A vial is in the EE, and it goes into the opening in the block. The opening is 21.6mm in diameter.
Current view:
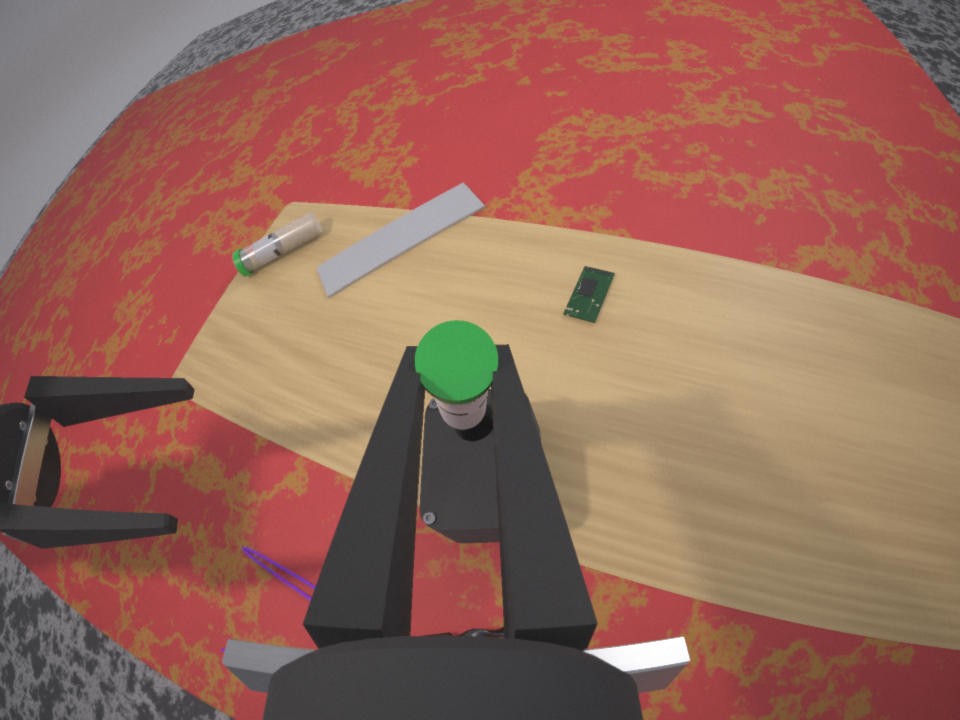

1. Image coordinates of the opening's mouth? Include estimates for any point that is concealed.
(474, 420)
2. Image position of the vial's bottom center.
(462, 406)
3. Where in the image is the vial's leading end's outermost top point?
(462, 386)
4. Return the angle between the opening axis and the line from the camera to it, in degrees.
28 degrees
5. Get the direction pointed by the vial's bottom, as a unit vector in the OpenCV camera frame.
[-0.01, 0.27, 0.96]
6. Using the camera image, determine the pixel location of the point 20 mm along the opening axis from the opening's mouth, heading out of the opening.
(463, 403)
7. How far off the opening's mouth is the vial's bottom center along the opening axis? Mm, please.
21 mm
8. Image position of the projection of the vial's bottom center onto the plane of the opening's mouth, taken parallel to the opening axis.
(474, 424)
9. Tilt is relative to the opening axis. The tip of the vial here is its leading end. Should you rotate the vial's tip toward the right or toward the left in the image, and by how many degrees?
Toward the right, 14°
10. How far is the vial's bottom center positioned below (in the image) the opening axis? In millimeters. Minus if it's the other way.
2
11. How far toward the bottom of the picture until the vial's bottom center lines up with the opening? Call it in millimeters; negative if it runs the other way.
-2
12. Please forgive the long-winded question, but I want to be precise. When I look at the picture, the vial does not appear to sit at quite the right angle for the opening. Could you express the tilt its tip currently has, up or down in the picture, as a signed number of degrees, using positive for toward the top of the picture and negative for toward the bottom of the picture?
+15°
